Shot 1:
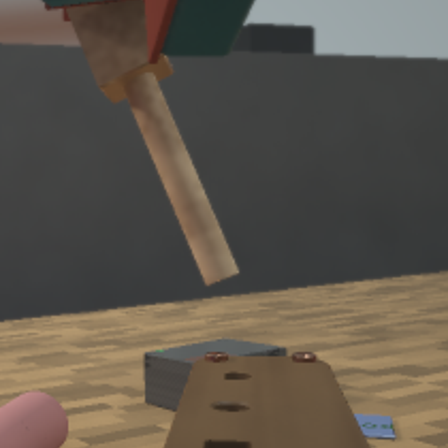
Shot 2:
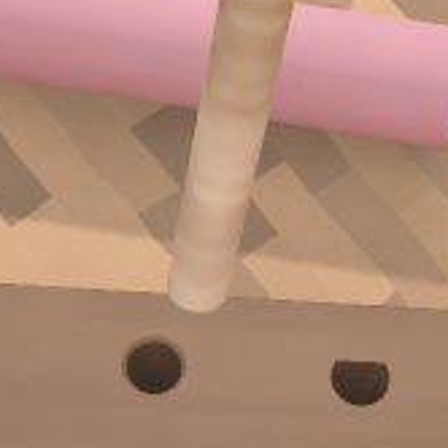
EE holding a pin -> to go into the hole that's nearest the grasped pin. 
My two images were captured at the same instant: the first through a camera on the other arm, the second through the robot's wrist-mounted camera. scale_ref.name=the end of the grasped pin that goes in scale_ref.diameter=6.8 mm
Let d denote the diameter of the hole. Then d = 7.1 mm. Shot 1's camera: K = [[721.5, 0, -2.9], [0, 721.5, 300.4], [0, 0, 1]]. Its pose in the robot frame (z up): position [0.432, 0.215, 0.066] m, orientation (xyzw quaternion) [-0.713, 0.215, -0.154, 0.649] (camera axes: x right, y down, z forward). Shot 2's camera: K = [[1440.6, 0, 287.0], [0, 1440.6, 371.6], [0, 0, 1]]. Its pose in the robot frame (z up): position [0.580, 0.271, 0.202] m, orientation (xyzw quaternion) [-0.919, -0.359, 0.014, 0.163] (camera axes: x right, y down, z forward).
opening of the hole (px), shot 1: (231, 405)
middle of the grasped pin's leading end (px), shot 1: (222, 279)
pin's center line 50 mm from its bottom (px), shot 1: (128, 57)
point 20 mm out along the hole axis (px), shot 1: (228, 305)
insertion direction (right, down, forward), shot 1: [0.06, 0.99, 0.11]
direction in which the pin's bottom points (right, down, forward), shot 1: [0.36, 0.93, -0.10]
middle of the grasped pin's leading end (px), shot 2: (196, 289)
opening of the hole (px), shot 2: (154, 366)
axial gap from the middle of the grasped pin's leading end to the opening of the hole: 24.8 mm
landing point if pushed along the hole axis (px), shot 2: (190, 359)
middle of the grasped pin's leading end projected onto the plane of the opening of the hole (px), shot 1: (225, 399)

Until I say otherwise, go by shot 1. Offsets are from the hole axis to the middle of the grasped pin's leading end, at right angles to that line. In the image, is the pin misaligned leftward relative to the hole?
Yes

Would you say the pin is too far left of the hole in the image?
Yes

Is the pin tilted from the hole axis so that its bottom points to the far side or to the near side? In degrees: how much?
near side, 6.3 deg

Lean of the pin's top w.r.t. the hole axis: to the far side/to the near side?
far side

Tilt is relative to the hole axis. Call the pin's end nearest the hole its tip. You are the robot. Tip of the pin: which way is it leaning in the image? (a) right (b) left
a

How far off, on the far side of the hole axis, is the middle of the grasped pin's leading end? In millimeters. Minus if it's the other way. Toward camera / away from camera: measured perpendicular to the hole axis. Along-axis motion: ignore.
4.6

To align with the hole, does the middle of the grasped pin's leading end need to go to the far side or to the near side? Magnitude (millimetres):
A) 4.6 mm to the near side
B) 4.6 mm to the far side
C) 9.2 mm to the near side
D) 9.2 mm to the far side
A
